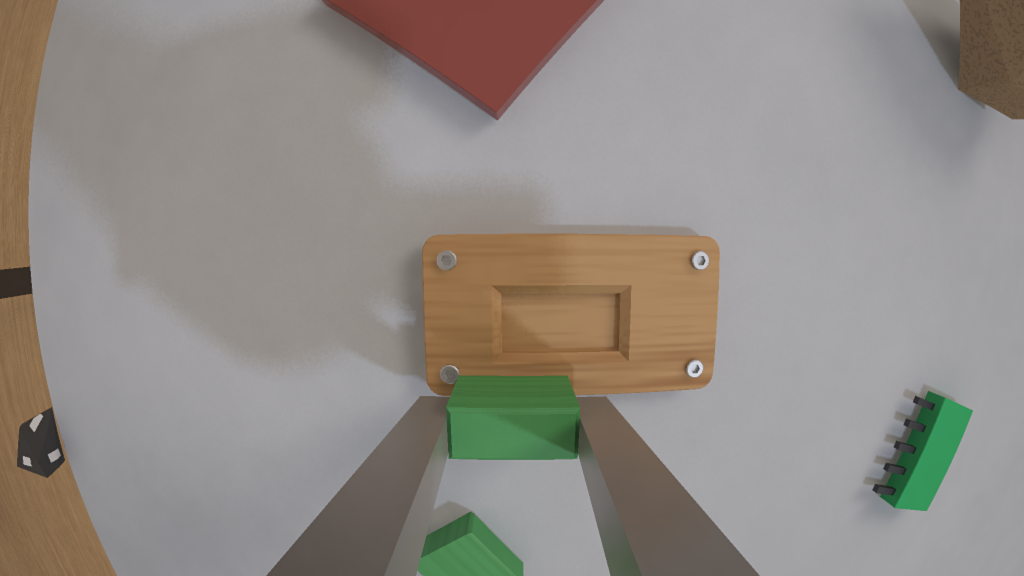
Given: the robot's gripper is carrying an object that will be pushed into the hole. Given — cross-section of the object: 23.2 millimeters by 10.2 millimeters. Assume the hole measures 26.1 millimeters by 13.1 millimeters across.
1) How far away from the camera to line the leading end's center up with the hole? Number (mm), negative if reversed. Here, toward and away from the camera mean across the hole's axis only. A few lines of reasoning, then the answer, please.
Leading end at [513, 396], hole at [562, 324]
Gap along the axis ≈ 1.8 mm
Pushed straight in, it lands at [513, 394]
Its miss has a component of 58.4 px further from the camera
Scale that way ≈ 4.42 px/mm
Offset = 58.4 / 4.42 = 13.2 mm
Answer: -13.2
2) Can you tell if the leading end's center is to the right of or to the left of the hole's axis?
Left
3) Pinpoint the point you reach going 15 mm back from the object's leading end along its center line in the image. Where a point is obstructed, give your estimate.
[513, 424]
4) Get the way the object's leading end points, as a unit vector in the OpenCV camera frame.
[-0.01, -0.10, 0.99]
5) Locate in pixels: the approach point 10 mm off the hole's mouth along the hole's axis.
[567, 334]
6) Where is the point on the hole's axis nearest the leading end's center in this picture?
[563, 326]
